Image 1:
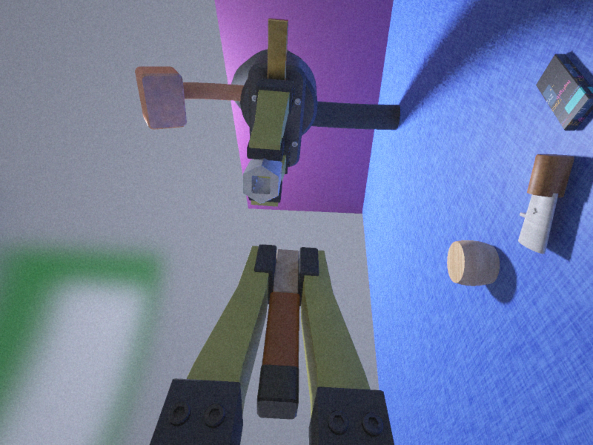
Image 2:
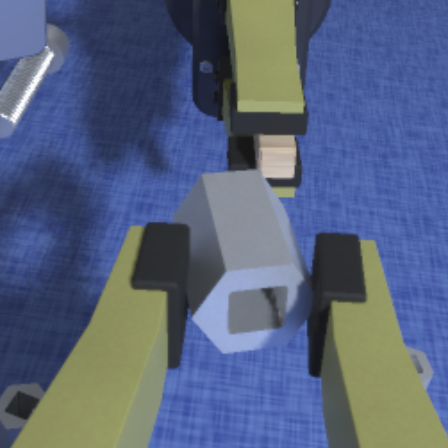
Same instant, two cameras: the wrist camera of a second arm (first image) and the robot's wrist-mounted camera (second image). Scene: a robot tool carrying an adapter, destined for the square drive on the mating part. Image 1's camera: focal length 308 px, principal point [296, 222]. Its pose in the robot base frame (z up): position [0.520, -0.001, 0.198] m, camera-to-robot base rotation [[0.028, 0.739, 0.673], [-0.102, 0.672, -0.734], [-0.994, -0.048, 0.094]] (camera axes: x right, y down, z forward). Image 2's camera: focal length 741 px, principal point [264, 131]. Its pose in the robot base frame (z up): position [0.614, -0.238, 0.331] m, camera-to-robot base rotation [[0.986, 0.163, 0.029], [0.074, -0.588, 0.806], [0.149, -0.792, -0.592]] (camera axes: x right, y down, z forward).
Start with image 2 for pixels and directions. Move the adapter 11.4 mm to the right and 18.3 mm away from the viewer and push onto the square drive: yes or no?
No. Tilt the adapter's rear end 9° to the left, pivoting on its leading end. Then make that move, and push it straight on.
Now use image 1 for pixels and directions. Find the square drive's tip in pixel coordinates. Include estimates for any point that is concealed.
[287, 256]
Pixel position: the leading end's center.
[260, 185]
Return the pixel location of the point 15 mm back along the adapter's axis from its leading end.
[263, 176]
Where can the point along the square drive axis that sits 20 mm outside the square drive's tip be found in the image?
[289, 230]
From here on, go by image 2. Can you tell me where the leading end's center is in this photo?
[228, 210]
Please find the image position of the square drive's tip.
[276, 165]
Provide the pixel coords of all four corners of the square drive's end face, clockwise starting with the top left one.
[262, 151], [293, 152], [291, 178], [260, 177]
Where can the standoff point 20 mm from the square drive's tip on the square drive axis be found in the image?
[283, 214]
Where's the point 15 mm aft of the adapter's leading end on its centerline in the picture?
[243, 262]
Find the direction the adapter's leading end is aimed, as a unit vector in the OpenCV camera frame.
[-0.21, -0.53, 0.82]
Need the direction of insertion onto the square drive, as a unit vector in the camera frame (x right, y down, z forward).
[-0.06, -0.54, 0.84]
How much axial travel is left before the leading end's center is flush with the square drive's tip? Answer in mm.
39.6 mm
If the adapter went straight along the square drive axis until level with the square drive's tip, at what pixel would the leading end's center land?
[225, 107]
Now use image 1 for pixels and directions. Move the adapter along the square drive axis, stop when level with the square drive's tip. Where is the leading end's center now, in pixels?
[249, 229]
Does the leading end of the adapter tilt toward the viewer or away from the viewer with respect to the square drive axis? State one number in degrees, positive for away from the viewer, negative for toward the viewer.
-9
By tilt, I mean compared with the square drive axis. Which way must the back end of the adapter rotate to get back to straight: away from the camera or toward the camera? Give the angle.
Toward the camera, 9°
